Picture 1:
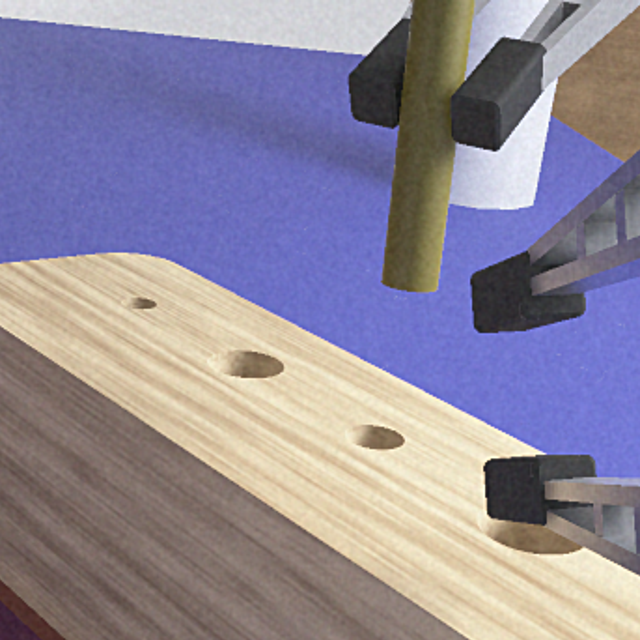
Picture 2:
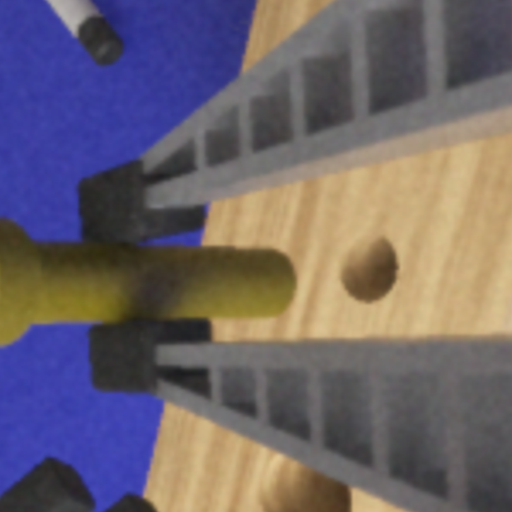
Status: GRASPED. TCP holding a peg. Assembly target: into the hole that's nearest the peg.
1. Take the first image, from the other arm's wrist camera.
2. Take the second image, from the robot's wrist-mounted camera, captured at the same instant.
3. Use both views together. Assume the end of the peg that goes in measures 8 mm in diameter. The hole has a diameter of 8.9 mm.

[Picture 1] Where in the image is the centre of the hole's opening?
(374, 437)
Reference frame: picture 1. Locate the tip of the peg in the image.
(409, 285)
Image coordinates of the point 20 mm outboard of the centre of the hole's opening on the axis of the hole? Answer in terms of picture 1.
(391, 305)
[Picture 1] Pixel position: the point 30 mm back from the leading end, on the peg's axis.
(437, 57)
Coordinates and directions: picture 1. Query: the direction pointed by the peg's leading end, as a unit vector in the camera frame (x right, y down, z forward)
[-0.12, 0.91, 0.39]
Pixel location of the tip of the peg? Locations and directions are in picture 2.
(267, 283)
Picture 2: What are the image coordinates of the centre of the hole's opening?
(368, 267)
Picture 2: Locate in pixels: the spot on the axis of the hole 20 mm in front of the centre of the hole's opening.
(265, 273)
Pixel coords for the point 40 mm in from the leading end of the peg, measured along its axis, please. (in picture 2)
(15, 281)
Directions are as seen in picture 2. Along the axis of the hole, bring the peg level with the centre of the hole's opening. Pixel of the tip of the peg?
(385, 275)
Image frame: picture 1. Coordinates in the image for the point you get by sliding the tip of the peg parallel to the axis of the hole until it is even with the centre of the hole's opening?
(389, 434)
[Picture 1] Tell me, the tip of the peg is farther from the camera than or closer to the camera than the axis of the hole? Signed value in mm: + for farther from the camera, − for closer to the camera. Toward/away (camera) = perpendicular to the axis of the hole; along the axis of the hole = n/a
1.7
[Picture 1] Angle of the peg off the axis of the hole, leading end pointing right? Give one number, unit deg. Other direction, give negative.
1
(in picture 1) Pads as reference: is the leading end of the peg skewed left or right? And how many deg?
Right, 2°
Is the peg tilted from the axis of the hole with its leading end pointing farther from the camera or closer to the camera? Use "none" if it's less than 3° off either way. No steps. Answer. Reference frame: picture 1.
Closer
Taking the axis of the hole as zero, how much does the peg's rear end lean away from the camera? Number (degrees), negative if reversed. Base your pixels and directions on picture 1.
4
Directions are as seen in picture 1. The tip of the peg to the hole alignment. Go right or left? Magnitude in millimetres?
Left, 2.1 mm
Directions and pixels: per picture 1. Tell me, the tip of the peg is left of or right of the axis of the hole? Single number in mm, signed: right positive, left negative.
2.1
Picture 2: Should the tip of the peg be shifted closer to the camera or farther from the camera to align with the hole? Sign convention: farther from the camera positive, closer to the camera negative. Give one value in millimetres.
2.4
